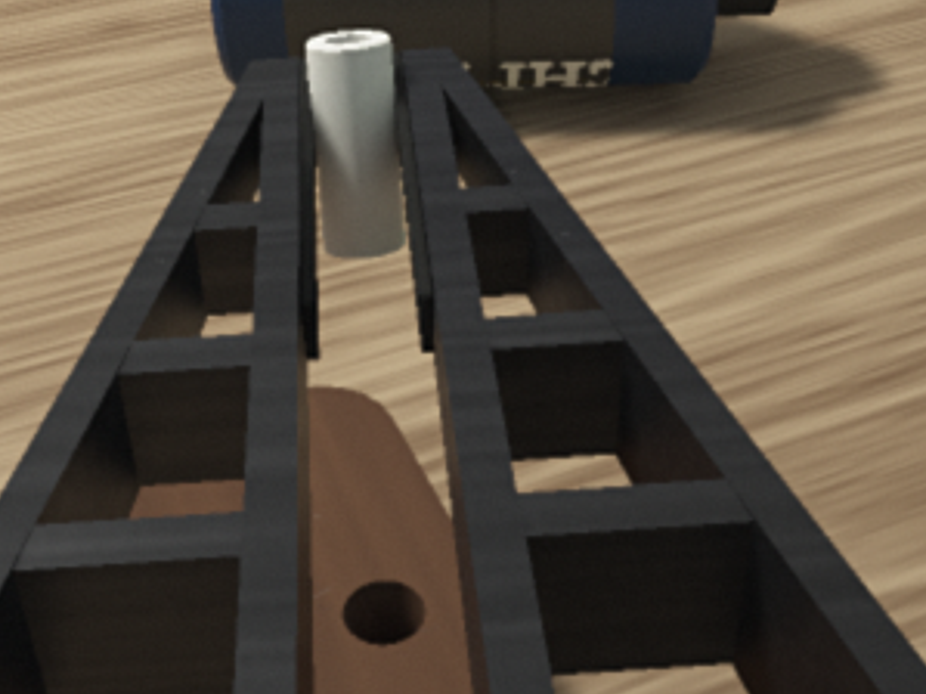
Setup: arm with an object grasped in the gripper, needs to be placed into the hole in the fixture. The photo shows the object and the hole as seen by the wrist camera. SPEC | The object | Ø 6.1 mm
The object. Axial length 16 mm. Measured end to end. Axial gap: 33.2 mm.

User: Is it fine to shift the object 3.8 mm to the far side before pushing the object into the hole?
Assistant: Not yet. That move goes the wrong way. Tilt the object's back end 14° to the near side, pivoting on its lower end. Move the object 3.8 mm to the near side. Then guide it straight in.
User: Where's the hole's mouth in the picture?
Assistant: (384, 612)
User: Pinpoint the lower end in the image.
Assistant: (364, 244)
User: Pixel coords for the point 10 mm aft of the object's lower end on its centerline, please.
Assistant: (354, 114)
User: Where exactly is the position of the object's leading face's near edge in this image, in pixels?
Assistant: (365, 258)
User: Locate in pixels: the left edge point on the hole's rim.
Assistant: (342, 614)
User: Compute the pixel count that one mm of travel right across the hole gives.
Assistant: 12.2
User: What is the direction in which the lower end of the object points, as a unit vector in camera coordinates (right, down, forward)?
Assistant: [0.08, 0.97, 0.22]
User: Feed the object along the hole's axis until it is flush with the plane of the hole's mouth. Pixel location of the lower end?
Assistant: (385, 576)
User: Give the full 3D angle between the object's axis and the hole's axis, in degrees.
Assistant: 14
